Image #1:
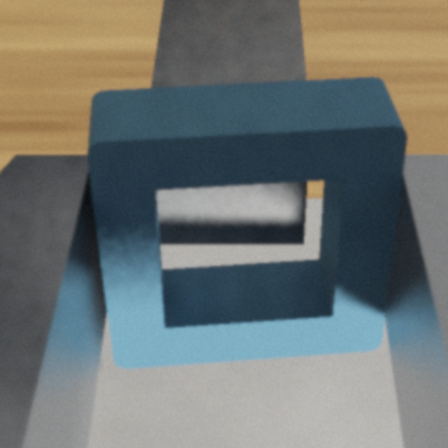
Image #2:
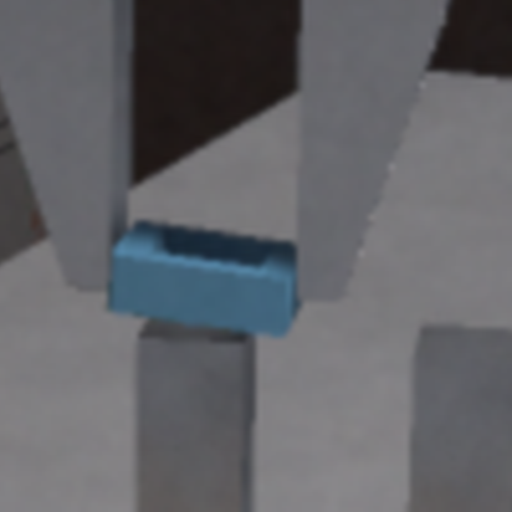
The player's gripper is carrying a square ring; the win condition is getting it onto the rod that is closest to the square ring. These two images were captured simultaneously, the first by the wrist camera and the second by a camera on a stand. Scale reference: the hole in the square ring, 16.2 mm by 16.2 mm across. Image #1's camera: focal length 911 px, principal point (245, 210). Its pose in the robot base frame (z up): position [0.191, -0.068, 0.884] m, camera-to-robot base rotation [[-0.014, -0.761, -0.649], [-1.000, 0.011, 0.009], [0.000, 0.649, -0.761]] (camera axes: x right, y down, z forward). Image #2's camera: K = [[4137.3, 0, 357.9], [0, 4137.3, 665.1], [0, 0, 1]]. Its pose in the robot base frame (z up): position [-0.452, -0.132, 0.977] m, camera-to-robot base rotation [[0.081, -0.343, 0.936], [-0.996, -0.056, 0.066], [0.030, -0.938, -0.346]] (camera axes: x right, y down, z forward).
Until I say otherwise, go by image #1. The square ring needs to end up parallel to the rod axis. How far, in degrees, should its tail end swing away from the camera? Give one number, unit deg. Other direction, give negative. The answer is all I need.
+3
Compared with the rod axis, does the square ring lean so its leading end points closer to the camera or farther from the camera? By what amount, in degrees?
3° farther
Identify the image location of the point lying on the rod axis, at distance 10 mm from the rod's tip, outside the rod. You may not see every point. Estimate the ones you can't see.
(227, 255)
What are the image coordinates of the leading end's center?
(240, 201)
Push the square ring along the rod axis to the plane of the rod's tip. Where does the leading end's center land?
(240, 182)
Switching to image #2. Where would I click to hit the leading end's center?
(206, 306)
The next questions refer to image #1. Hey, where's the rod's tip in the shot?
(229, 187)
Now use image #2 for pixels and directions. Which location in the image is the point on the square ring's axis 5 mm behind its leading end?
(210, 273)
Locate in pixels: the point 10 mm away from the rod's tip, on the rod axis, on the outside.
(198, 260)
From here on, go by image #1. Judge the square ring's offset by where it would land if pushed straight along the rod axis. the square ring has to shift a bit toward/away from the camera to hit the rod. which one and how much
away, 0.6 mm
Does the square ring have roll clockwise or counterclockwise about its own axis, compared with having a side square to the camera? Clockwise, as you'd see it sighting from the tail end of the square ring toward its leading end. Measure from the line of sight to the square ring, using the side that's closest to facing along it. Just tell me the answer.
Clockwise
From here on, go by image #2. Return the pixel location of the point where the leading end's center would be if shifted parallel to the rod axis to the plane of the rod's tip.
(206, 325)
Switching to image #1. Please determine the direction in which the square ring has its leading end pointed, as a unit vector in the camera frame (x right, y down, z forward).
[-0.10, -0.60, 0.79]
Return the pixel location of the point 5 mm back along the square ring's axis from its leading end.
(245, 232)
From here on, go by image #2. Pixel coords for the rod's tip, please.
(197, 326)
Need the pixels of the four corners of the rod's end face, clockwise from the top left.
(152, 309), (257, 315), (244, 343), (137, 337)
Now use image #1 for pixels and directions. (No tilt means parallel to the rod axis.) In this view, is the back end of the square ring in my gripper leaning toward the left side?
No
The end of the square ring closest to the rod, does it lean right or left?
It leans left.
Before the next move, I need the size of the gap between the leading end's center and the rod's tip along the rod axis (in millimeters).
2.9
